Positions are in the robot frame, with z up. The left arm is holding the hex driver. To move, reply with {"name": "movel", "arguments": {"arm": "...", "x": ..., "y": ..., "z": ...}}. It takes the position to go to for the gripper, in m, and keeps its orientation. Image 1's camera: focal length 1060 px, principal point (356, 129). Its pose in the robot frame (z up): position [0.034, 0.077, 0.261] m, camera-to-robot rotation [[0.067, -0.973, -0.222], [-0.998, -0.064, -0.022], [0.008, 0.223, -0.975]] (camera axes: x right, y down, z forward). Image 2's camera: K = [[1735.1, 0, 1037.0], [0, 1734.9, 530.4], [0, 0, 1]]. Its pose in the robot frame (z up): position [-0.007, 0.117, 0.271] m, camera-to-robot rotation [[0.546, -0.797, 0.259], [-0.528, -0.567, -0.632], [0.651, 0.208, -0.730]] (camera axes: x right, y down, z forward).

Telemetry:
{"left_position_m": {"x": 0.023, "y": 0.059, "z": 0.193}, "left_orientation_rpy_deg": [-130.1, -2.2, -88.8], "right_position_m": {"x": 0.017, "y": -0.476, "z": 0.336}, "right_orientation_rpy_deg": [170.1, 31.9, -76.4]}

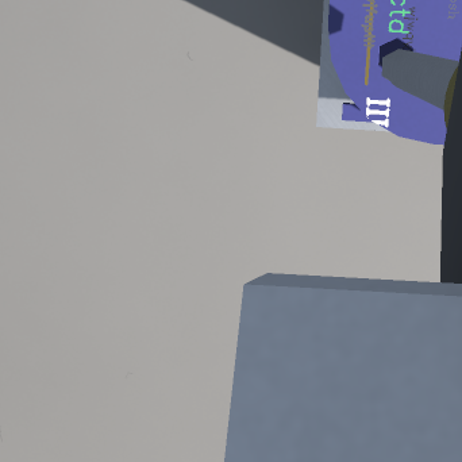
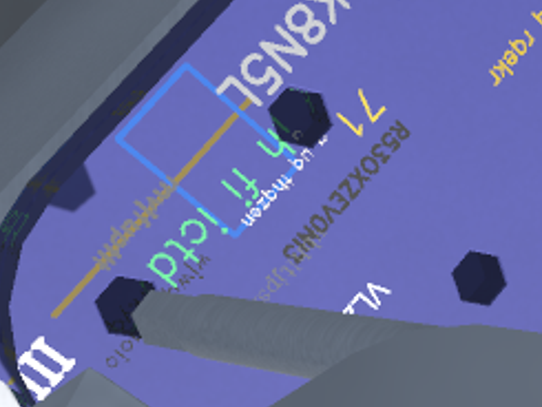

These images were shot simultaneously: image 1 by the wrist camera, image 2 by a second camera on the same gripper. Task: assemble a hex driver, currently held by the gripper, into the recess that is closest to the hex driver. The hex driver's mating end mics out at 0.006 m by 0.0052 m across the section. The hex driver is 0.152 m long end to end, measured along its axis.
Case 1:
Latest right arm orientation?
[170.1, 31.9, -76.4]
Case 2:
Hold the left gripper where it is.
{"name": "movel", "arguments": {"arm": "left", "x": 0.023, "y": 0.059, "z": 0.193}}
